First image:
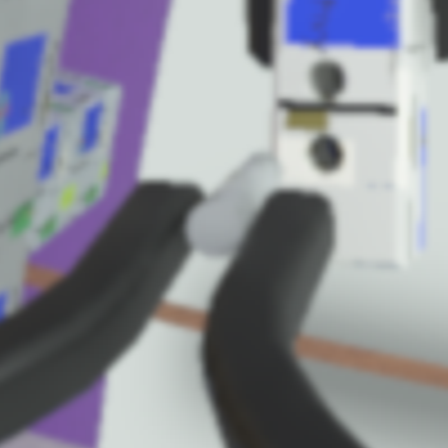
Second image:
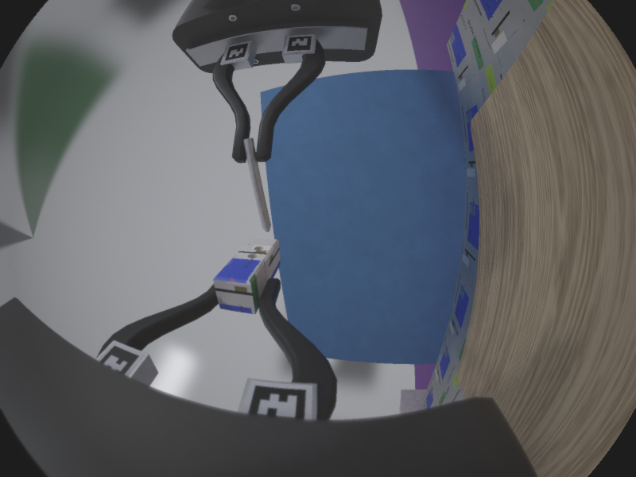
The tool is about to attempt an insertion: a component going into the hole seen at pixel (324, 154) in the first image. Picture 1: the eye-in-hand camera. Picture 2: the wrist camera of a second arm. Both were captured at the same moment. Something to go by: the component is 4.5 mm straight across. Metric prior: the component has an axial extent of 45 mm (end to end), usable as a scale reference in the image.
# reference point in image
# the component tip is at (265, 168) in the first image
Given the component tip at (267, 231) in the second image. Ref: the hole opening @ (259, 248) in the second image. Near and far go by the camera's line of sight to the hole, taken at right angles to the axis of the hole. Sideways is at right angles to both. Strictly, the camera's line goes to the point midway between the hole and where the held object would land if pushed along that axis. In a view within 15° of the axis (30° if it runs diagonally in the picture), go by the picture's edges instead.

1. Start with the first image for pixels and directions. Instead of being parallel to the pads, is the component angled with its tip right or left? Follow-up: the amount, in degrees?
10.3 degrees left
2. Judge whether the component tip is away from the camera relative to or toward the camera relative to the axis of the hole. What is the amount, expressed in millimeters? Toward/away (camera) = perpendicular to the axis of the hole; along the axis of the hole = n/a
4.8 mm away
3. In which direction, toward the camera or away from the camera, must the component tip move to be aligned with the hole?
toward
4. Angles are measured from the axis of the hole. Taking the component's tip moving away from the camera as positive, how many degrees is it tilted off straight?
9.6°
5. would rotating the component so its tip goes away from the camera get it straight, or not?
no
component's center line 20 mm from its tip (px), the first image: (247, 190)
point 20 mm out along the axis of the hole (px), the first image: (281, 173)
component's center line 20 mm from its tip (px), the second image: (258, 191)
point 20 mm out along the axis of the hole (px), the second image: (256, 209)
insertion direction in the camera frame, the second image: [-0.02, 0.93, 0.36]
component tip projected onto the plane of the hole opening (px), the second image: (268, 247)
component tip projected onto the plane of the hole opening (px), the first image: (285, 160)
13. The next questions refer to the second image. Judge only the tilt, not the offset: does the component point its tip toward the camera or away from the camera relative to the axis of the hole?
toward
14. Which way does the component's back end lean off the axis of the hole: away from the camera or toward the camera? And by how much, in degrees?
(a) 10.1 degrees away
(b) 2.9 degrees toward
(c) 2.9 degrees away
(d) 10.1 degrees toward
c
